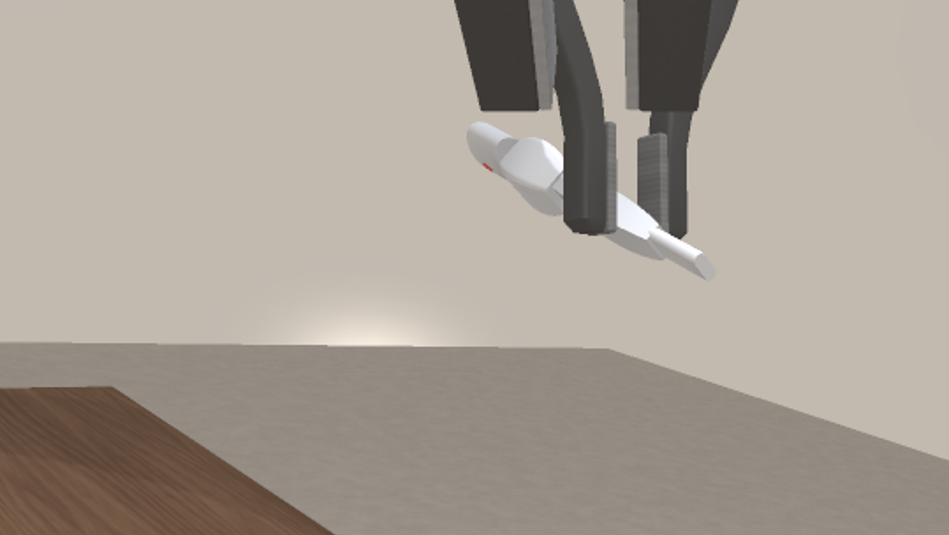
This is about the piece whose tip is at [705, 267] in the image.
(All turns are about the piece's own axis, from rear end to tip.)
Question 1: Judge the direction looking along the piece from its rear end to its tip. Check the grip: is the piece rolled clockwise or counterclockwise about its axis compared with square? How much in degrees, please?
30° counterclockwise

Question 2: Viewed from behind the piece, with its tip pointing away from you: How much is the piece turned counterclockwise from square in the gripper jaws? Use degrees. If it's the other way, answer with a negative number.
30

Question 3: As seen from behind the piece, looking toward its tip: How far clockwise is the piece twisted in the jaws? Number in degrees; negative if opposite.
-30

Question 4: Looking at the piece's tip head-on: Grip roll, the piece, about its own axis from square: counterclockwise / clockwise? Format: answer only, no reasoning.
Clockwise
